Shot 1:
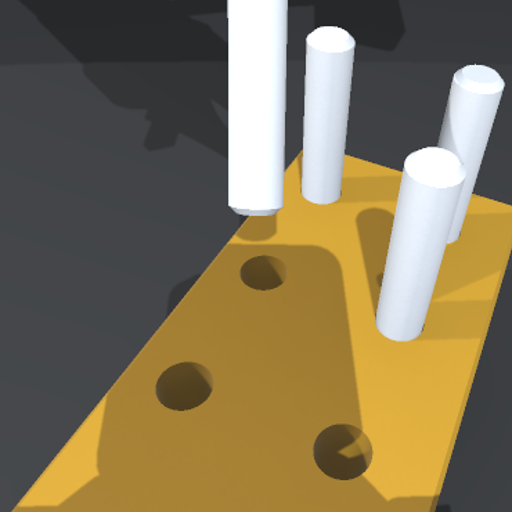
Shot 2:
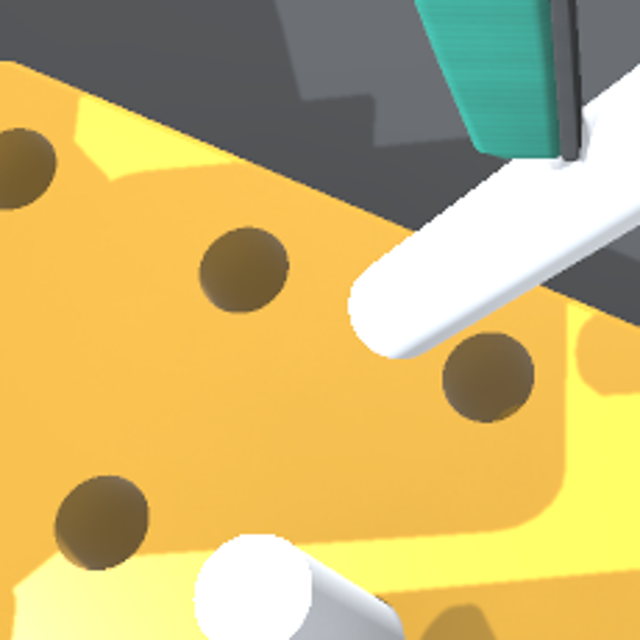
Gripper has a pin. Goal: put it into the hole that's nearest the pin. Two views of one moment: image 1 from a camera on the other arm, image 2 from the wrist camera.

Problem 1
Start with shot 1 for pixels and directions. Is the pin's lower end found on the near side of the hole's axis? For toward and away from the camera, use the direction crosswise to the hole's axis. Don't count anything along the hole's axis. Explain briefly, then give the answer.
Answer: Shot 1: leading end at [256, 212], hole at [264, 272]
Shot 2: leading end at [392, 313], hole at [488, 376]
Let g be the gap along the axis, d the offset away from shot 1's camera, and s the offset to the right in shot 1
s ≈ -1.2 mm
In shot 1 it looks 11.2 mm out along the axis: 0.68 g + 0.73 d = 11.2
In shot 2 it looks -5.1 mm across the axis (right is positive): 0.9 d - 0.44 s = -5.1
Solving: g = 23.2 mm, d = -6.3 mm
Final answer: yes

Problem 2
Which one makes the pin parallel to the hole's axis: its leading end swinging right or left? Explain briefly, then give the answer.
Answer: Leading end at [256, 212]
30 mm back along its center line: [257, 42]
If it were straight, that would be at [250, 62]
The difference has a component of 8.1 px right
At about 6.24 px/mm, that's 8.1 / 6.24 = 1.3 mm
Its upper end leans asin(1.3 / 30) = 2° that way, so its leading end points left
Final answer: right

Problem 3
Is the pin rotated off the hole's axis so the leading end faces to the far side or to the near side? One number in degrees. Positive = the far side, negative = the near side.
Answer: -32
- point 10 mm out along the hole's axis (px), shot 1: [263, 240]
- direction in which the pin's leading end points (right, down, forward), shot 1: [-0.05, 0.97, 0.24]
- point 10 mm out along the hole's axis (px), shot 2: [474, 353]
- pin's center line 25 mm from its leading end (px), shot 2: [496, 244]
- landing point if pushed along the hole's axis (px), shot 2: [432, 371]
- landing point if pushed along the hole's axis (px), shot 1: [259, 294]
